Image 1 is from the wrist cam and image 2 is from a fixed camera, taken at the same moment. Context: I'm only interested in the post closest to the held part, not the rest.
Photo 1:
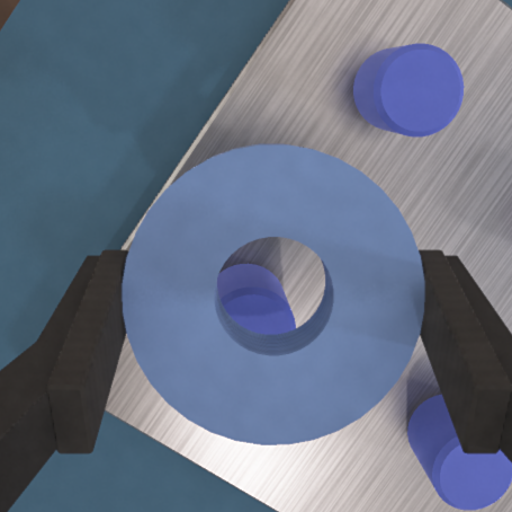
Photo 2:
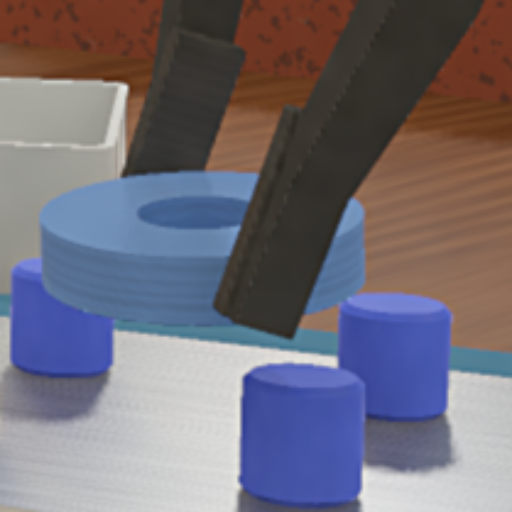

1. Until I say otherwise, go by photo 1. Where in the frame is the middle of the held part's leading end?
(271, 281)
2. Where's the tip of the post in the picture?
(251, 333)
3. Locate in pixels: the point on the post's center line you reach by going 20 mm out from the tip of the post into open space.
(259, 373)
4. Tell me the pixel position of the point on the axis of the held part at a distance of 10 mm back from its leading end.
(273, 293)
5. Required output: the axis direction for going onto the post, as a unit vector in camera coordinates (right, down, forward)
[-0.08, -0.12, 0.99]
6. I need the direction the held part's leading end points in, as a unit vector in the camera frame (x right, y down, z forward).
[-0.02, -0.04, 1.00]
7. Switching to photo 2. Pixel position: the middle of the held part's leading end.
(202, 278)
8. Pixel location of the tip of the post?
(303, 375)
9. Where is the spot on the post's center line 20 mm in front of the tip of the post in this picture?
(307, 262)
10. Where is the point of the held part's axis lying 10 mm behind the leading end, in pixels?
(200, 223)
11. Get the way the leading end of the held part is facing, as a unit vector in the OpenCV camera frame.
[0.07, 0.98, 0.17]
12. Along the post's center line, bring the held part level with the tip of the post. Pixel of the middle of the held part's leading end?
(199, 373)
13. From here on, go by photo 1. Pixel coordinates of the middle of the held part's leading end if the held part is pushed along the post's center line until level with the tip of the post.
(262, 257)
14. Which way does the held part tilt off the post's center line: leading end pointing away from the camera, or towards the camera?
away
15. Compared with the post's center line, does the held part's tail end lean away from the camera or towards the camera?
towards
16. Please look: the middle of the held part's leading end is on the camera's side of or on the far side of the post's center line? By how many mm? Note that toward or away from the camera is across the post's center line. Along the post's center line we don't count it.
camera's side, 16.6 mm
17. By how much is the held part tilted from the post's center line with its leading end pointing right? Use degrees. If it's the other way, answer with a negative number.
3
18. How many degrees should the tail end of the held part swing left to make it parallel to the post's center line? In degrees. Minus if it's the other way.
-3
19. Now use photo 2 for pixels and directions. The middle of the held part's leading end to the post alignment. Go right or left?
right
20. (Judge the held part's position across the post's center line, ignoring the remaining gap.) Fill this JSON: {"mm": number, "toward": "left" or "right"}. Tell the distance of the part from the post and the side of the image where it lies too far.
{"mm": 17.7, "toward": "left"}
